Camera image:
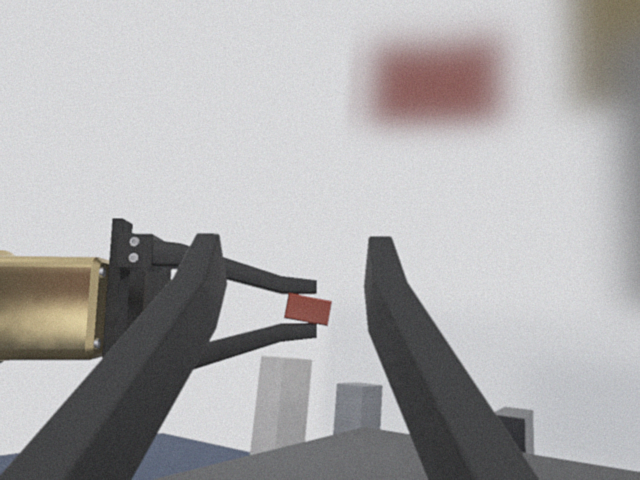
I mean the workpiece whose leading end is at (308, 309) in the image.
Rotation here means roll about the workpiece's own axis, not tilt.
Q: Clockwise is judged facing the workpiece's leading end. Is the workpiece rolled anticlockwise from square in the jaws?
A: no

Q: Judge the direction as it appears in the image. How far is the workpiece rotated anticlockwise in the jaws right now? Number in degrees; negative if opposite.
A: -10.0

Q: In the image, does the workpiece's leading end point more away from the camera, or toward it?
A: toward

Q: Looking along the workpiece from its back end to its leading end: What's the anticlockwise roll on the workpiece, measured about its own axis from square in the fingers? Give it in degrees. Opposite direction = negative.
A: +10.0
